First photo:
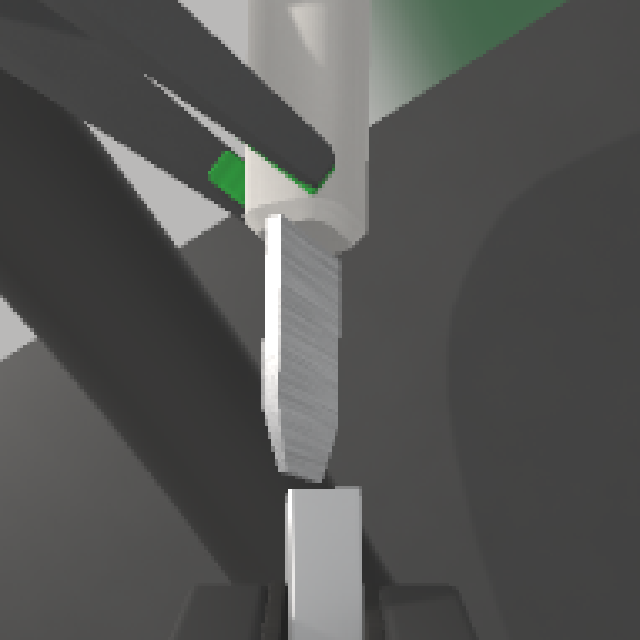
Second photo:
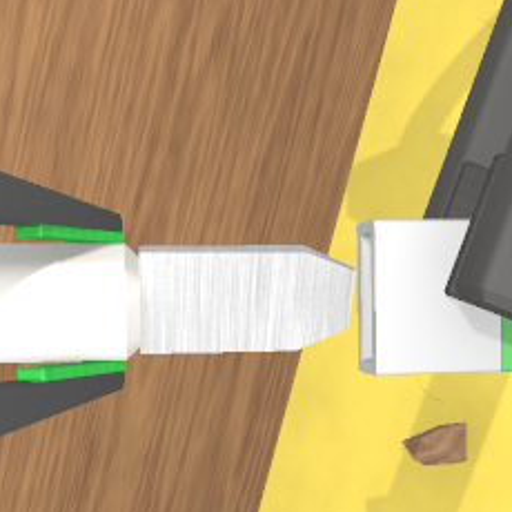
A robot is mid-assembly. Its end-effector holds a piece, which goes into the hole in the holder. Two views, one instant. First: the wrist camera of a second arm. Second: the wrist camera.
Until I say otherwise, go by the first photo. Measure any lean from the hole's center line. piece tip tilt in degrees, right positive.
-2
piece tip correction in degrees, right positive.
2
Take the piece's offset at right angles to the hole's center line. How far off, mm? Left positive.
2 mm
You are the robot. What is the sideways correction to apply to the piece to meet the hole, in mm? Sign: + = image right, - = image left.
+2 mm
